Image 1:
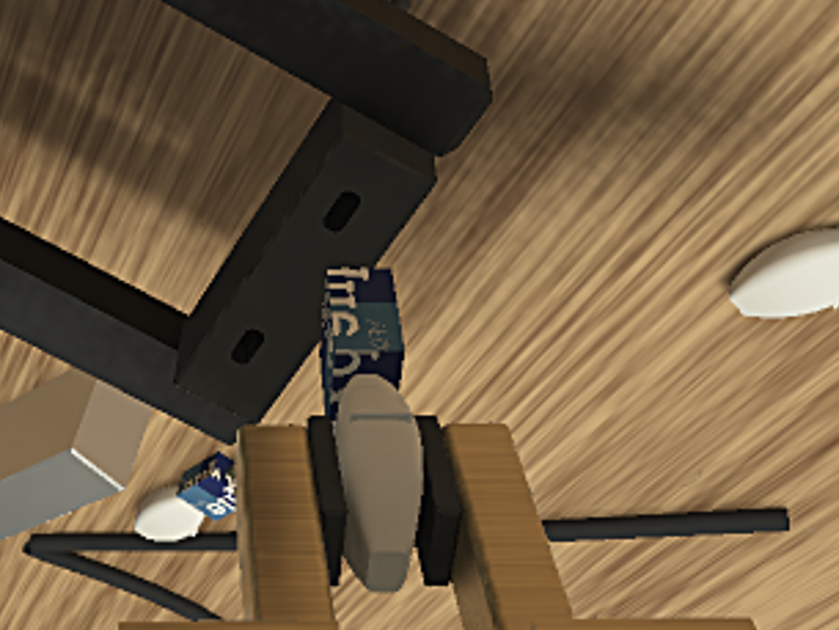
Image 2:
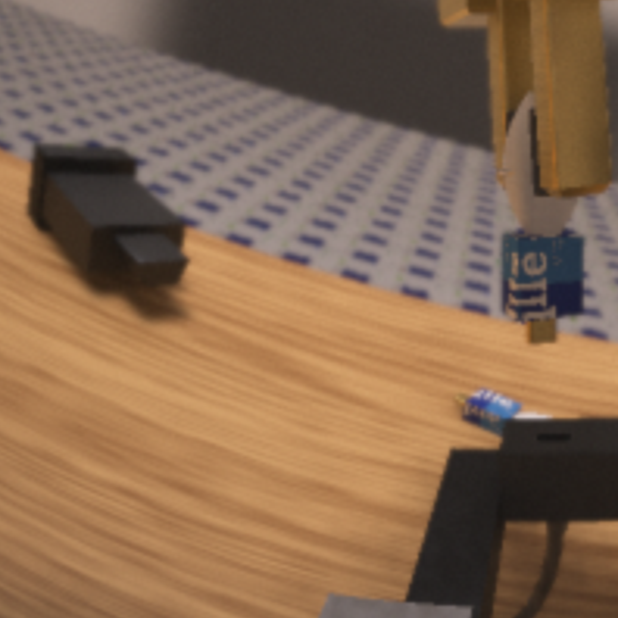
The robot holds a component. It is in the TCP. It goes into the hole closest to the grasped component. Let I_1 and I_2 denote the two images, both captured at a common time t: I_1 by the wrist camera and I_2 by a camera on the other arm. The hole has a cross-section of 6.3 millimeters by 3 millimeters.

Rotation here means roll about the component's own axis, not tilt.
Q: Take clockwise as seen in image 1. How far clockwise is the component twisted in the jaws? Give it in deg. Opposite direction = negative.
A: 0
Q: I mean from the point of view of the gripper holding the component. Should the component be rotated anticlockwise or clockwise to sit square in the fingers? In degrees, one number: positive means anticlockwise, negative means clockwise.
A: 0
